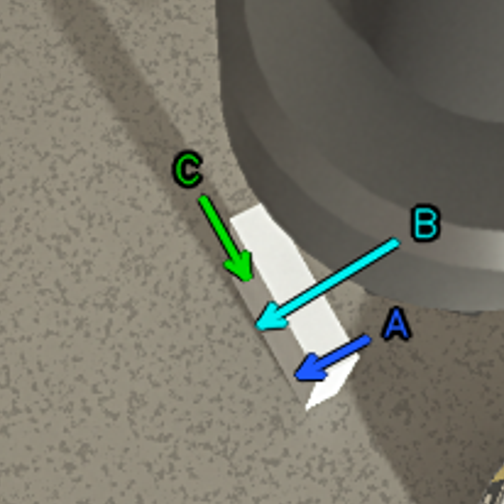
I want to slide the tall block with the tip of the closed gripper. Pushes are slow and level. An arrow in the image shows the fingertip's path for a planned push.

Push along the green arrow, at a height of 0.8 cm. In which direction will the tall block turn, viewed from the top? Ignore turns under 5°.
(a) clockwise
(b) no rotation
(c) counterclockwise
b
